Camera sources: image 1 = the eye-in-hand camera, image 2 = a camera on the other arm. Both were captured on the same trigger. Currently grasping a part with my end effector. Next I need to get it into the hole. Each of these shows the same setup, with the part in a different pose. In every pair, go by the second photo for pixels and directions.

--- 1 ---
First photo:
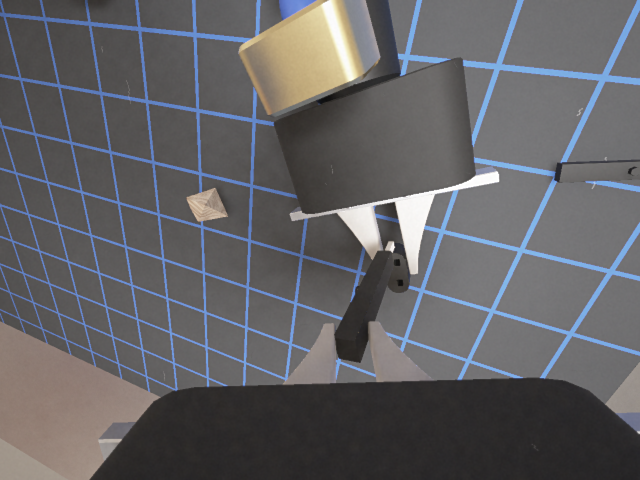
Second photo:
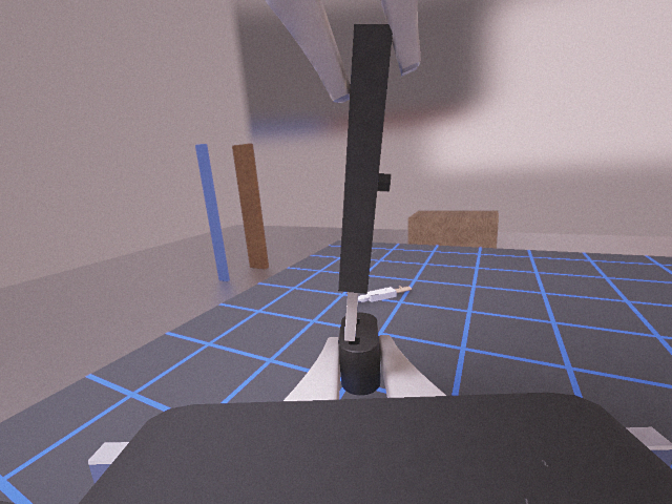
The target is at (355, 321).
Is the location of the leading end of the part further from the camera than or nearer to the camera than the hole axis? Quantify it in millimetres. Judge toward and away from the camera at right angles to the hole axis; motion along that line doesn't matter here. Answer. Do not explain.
Nearer, 33 mm
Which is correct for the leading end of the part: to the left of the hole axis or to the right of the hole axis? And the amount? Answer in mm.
Left, 2 mm
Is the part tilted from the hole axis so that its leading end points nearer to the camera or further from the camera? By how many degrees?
Nearer, 6°
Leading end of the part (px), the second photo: (349, 338)
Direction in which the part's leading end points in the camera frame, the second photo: [-0.07, 0.99, 0.14]

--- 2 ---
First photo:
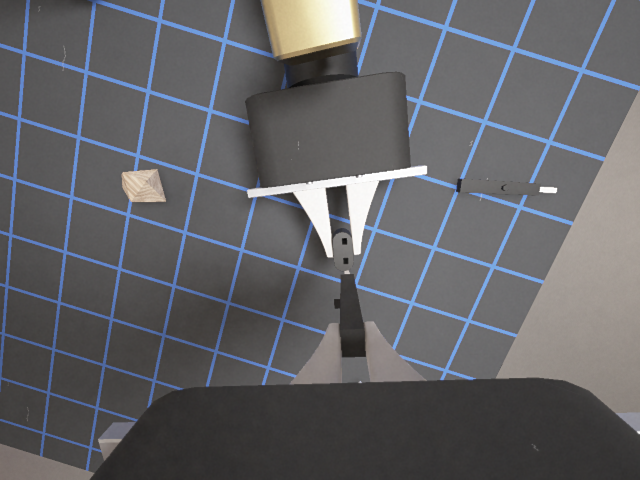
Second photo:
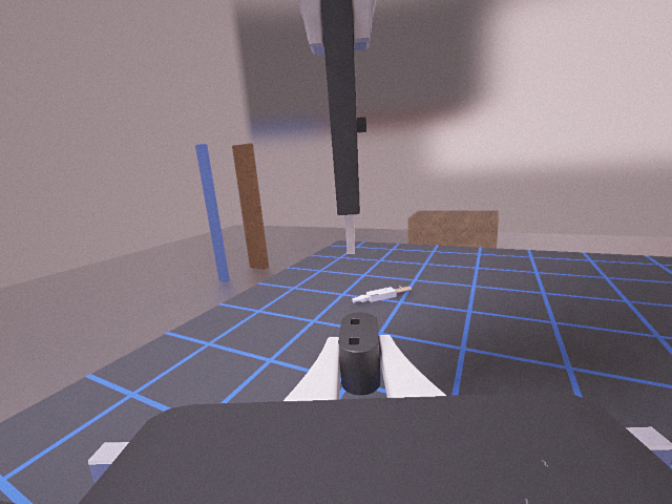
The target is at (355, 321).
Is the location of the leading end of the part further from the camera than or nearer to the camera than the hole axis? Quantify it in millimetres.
0 mm
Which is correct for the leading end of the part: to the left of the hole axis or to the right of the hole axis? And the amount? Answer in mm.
0 mm
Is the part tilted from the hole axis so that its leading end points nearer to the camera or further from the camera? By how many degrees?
0°
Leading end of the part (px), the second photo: (351, 252)
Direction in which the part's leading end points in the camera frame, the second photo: [0.07, 0.97, 0.25]

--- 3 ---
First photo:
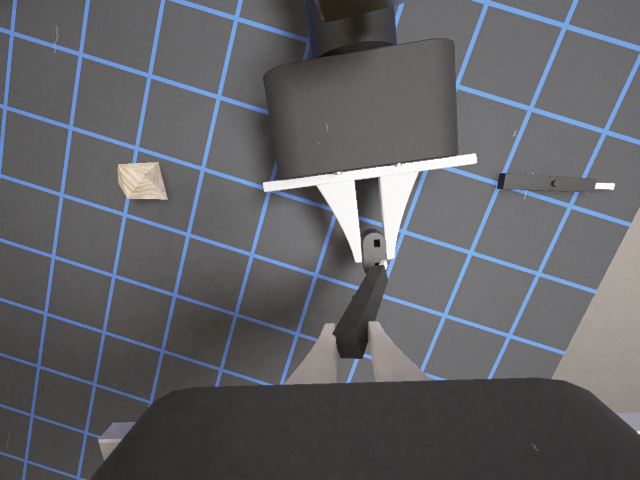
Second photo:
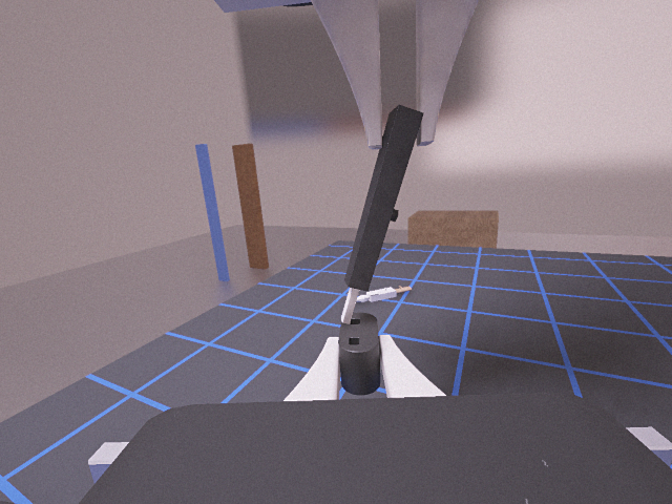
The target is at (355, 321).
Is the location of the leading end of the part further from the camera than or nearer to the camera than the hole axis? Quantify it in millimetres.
Nearer, 2 mm
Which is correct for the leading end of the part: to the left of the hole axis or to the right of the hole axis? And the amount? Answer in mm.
Left, 4 mm
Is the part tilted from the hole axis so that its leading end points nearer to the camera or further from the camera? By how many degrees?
Nearer, 6°
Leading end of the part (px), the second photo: (345, 321)
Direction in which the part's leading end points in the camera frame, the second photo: [-0.26, 0.95, 0.14]

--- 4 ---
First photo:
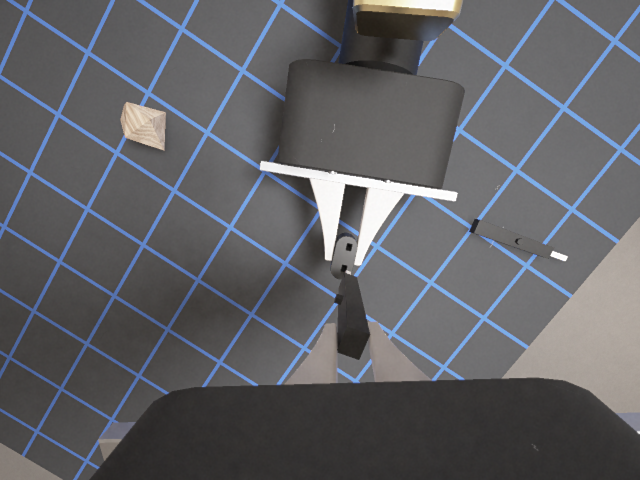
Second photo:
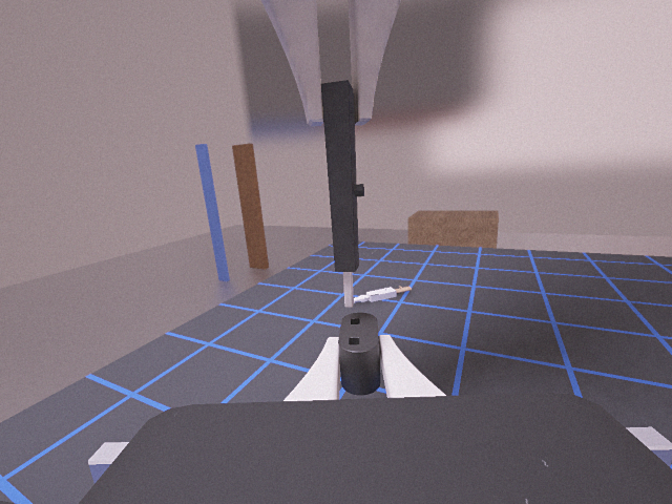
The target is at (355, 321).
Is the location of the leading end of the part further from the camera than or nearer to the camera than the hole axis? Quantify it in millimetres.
Further, 1 mm
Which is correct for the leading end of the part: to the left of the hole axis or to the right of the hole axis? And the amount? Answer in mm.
Left, 2 mm
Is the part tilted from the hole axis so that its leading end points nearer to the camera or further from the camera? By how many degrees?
Nearer, 3°
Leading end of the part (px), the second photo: (349, 305)
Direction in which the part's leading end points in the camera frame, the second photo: [0.06, 0.98, 0.20]
